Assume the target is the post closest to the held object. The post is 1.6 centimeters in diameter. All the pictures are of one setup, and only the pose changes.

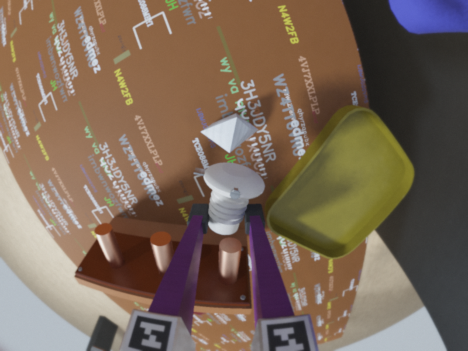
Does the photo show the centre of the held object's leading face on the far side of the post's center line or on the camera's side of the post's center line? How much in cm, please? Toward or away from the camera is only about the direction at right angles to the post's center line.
0.12 cm to the far side
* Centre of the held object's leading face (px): [223, 224]
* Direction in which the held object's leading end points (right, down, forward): [-0.22, 0.88, 0.43]
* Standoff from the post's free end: 1.81 cm

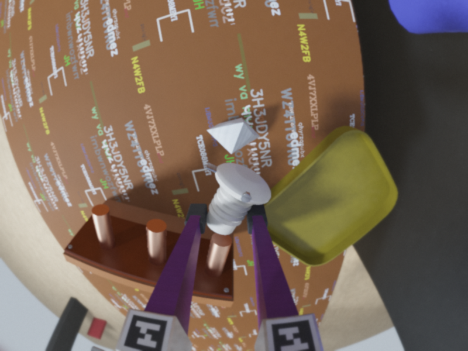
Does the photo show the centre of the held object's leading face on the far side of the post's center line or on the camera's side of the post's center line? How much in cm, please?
0.96 cm to the camera's side
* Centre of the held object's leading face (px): [219, 223]
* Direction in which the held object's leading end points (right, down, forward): [-0.44, 0.81, 0.40]
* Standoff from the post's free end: 2.29 cm

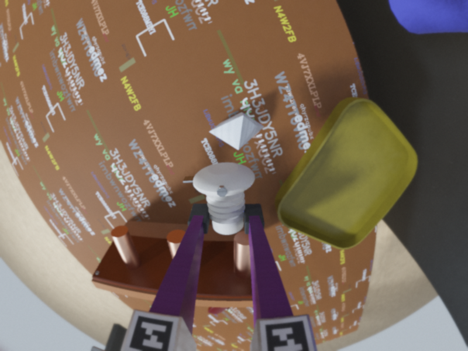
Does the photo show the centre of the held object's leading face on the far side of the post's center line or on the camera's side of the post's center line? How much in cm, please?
0.63 cm to the camera's side
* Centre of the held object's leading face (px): [228, 224]
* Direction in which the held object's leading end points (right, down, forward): [0.06, 0.91, 0.42]
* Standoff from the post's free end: 1.79 cm

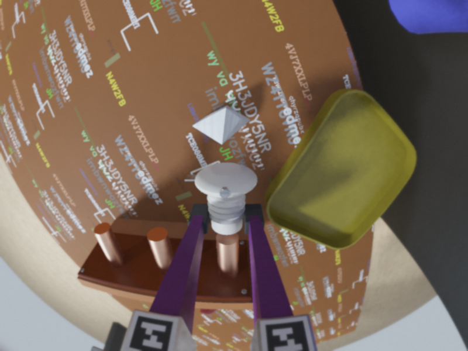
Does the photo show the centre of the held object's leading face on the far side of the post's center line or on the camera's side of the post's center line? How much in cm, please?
0.00 cm
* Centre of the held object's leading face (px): [227, 224]
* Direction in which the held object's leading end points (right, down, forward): [0.00, 0.90, 0.44]
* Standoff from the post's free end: 1.16 cm

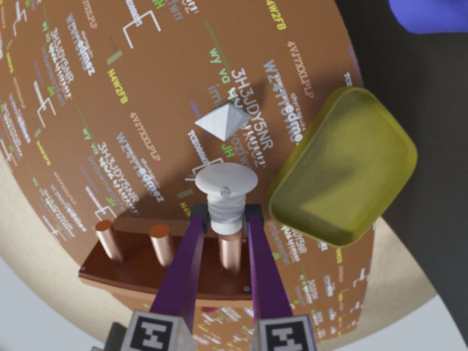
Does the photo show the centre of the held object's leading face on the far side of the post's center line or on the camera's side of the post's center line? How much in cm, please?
0.10 cm to the camera's side
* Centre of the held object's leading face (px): [226, 224]
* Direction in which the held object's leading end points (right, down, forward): [-0.01, 0.90, 0.43]
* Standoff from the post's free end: 0.92 cm

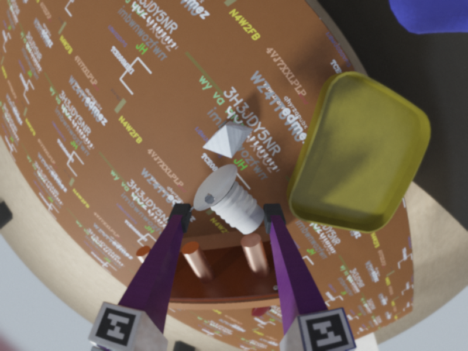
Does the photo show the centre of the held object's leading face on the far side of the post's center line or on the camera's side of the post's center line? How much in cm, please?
1.12 cm to the camera's side
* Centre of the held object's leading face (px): [253, 221]
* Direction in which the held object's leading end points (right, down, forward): [0.70, 0.68, 0.21]
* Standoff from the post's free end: 2.48 cm

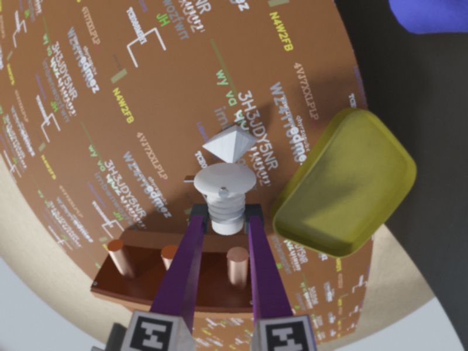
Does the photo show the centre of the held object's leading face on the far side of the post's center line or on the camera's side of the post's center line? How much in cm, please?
0.12 cm to the far side
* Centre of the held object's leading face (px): [227, 224]
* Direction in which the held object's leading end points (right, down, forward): [0.03, 0.90, 0.44]
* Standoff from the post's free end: 2.88 cm
